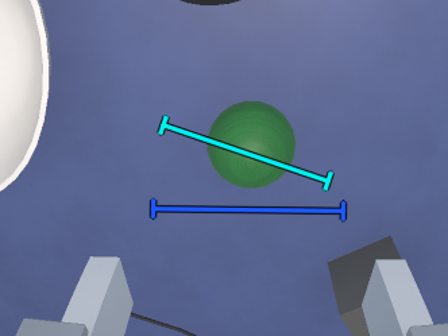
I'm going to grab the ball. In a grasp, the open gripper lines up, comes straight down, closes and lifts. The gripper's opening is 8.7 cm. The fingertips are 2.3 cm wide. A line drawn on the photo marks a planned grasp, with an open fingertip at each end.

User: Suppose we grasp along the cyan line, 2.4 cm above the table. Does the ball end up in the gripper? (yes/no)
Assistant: yes
